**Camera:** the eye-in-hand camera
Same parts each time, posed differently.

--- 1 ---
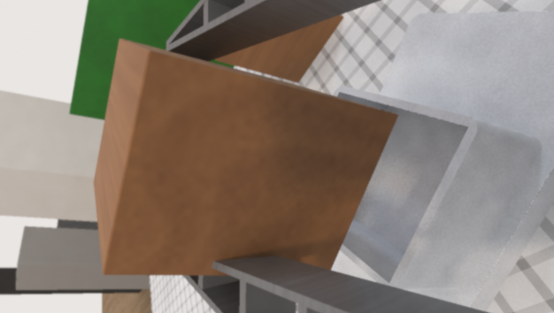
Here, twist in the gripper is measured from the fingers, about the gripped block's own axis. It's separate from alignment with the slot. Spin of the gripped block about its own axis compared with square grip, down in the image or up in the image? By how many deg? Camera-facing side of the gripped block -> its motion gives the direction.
22° down

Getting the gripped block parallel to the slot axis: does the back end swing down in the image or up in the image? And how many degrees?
0°
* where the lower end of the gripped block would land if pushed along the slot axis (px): (364, 176)
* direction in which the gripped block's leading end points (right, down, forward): [0.92, 0.13, 0.37]

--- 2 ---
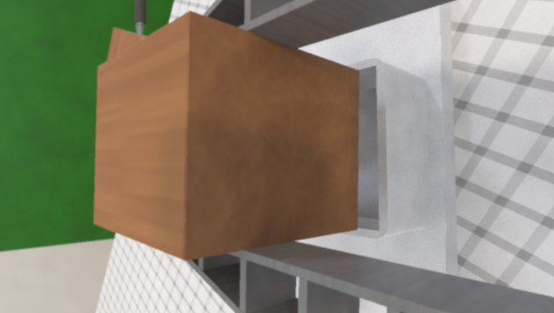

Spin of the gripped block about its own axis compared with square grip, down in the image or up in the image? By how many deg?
0°

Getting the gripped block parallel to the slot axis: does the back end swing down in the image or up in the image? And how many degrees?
0°
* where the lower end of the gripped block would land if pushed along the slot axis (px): (308, 152)
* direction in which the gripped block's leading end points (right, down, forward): [0.80, 0.03, 0.60]

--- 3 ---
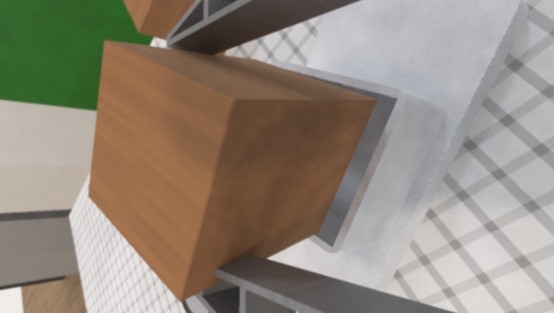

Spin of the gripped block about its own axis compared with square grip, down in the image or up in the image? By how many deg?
26° down

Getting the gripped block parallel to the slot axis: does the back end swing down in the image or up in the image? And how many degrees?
8° up
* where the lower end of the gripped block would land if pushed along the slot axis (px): (296, 142)
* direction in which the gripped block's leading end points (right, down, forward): [0.74, -0.12, 0.66]

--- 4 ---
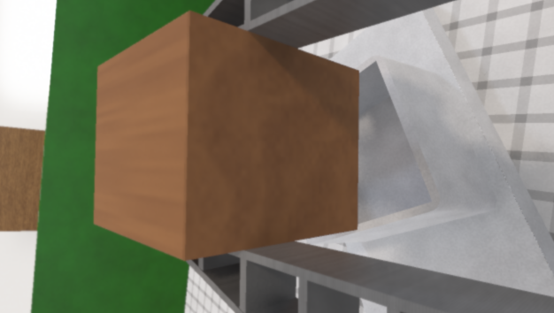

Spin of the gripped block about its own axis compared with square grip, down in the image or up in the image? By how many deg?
0°

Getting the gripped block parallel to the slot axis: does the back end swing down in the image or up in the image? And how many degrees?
1° up
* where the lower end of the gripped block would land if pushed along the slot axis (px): (339, 156)
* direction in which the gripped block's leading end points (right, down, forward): [0.80, 0.03, 0.60]

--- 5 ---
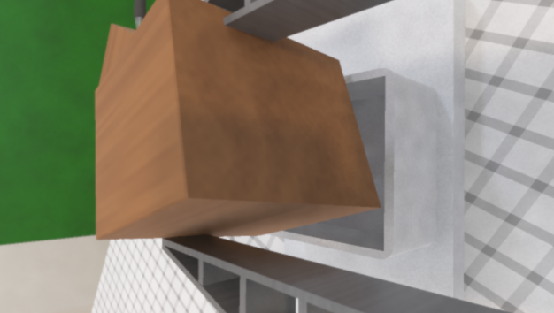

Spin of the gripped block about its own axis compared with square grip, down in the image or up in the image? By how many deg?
19° up

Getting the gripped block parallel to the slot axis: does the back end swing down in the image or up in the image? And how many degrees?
4° down
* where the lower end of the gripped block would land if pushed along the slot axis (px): (305, 156)
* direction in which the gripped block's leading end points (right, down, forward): [0.83, 0.10, 0.55]

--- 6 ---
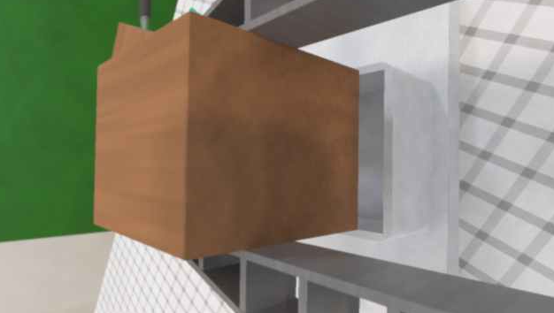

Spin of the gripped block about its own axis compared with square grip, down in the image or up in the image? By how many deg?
0°

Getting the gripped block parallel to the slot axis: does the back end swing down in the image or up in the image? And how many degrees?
0°
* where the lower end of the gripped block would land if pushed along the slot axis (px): (312, 152)
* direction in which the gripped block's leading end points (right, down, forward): [0.80, 0.03, 0.60]

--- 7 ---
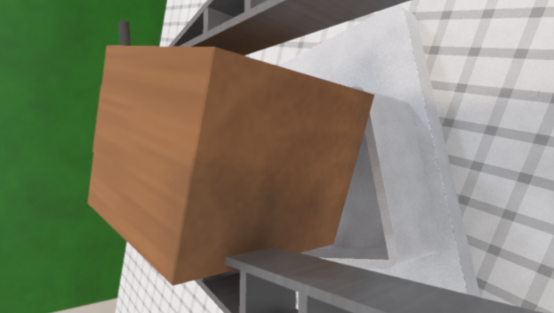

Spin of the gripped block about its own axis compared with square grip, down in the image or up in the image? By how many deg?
15° down

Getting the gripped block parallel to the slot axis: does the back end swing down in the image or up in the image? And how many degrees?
1° up
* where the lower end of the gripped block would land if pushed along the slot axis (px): (299, 154)
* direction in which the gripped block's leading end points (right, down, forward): [0.78, 0.02, 0.63]

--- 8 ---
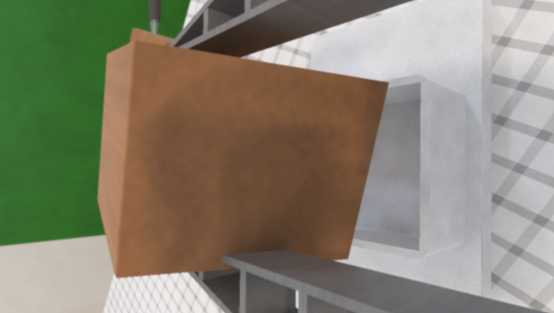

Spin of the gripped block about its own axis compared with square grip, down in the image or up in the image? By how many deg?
14° down

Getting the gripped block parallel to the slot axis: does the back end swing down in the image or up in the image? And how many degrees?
0°
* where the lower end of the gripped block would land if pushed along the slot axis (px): (346, 157)
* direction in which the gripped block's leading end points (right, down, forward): [0.93, 0.04, 0.36]
